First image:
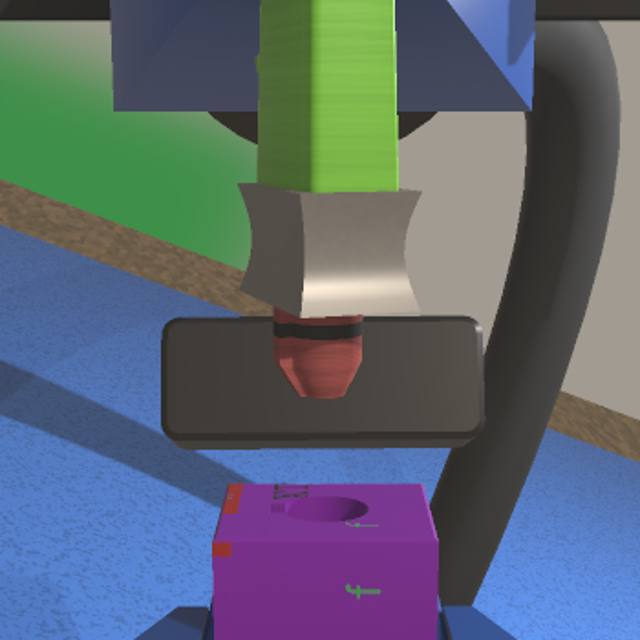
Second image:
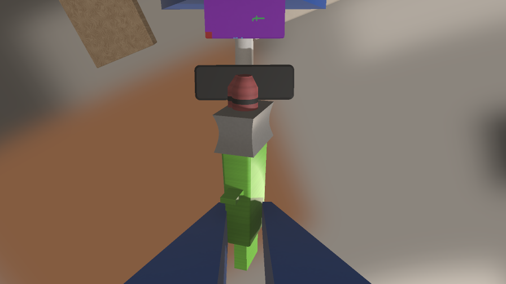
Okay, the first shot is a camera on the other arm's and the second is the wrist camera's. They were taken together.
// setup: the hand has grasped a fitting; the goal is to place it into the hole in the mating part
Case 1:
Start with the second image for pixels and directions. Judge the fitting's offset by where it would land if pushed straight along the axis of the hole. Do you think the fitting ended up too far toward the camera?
Yes
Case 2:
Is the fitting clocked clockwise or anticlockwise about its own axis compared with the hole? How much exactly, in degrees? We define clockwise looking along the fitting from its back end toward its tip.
20° anticlockwise
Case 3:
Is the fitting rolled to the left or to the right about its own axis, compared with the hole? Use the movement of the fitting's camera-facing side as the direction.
left
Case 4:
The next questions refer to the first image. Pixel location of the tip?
(324, 394)
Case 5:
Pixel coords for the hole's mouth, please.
(325, 508)
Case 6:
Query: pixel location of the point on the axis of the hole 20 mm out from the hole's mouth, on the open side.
(325, 325)
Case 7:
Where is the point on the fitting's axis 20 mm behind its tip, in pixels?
(324, 211)
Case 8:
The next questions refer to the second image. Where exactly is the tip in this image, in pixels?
(244, 75)
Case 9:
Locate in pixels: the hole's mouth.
(244, 35)
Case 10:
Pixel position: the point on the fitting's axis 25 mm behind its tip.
(245, 150)
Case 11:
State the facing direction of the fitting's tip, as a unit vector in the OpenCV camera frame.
[0.00, -0.94, -0.34]
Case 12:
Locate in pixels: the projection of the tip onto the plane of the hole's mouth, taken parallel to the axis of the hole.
(244, 37)
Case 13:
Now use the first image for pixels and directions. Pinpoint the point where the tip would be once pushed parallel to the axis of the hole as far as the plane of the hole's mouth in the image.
(324, 495)
